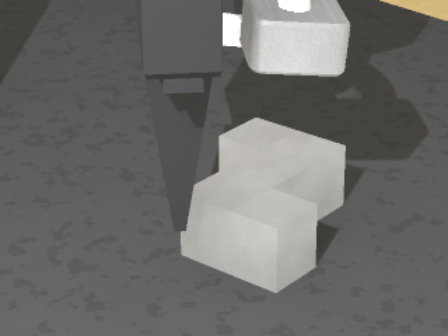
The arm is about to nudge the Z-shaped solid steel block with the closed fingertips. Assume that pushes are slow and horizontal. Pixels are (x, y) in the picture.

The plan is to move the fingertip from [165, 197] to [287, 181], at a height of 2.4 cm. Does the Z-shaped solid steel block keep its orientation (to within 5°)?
No
